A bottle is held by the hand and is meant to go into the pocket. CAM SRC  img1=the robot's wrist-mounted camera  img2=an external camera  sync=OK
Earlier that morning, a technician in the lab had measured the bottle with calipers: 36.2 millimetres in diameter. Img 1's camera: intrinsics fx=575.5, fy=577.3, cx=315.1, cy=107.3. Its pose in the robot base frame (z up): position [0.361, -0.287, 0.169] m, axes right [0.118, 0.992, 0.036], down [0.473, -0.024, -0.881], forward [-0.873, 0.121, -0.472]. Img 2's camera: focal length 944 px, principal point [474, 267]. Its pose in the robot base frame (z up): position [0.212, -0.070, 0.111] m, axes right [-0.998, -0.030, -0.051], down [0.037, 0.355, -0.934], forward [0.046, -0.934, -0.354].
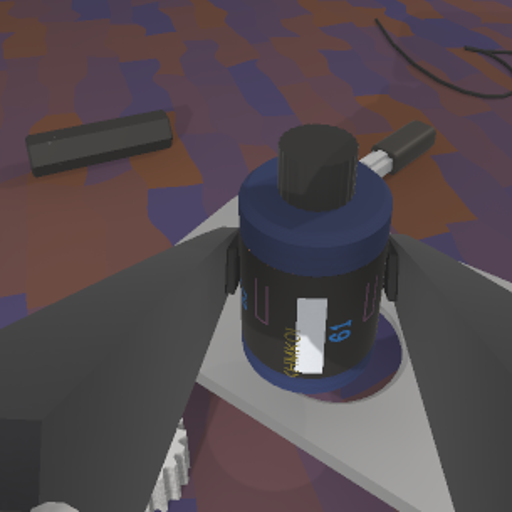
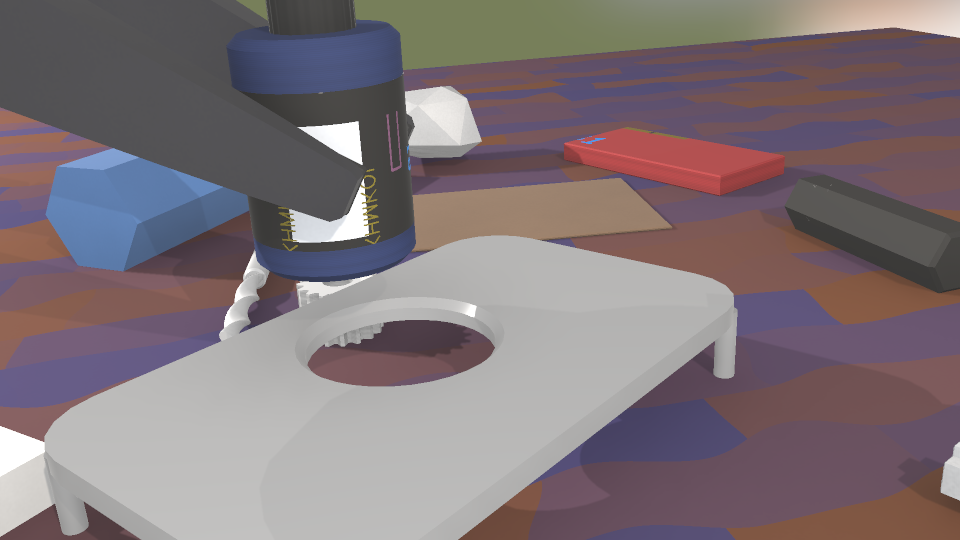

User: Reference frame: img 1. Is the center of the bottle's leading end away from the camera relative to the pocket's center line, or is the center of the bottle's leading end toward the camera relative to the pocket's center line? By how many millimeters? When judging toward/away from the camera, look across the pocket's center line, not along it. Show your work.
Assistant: Img 1: lower end at [308, 338], pocket at [335, 335]
Img 2: lower end at [337, 255], pocket at [400, 337]
Let g be the gap along the axis, d the offset away from img 1's camera, and s the offset to the right in img 1
s ≈ -7.7 mm
In img 1 it looks -1.6 mm out along the axis: 0.65 g + 0.76 d + 0.02 s = -1.6
In img 2 it looks 19.9 mm out along the axis: 0.91 g - 0.13 d - 0.4 s = 19.9
Solving: g = 16.2 mm, d = -15.8 mm
Answer: Toward, 15.8 mm
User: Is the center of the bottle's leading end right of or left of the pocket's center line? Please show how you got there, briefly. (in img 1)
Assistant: Lower end at [308, 338], pocket at [335, 335]
Gap along the axis ≈ 16.2 mm
Pushed straight in, it lands at [306, 378]
Its miss has a component of 25.6 px left
Scale that way ≈ 3.34 px/mm
Offset = 25.6 / 3.34 = 7.7 mm
Answer: Left
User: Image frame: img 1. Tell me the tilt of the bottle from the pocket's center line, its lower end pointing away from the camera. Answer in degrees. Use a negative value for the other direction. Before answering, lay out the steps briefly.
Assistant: Lower end at [308, 338]
50 mm back along its center line: [316, 189]
If it were straight, that would be at [314, 190]
The difference has a component of 0.3 px away from the camera
At about 2.57 px/mm, that's 0.3 / 2.57 = 0.1 mm
Its rear end leans asin(0.1 / 50) = 0° that way
Answer: 0
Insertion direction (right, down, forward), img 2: [0.05, 0.93, 0.35]
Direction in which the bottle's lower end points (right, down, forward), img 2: [0.05, 0.93, 0.36]
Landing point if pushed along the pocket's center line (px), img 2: [344, 320]
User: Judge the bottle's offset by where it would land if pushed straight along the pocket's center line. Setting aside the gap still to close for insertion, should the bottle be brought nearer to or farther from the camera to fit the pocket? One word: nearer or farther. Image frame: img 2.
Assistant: nearer
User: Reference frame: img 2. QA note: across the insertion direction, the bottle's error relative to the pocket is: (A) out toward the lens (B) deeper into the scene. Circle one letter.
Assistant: B
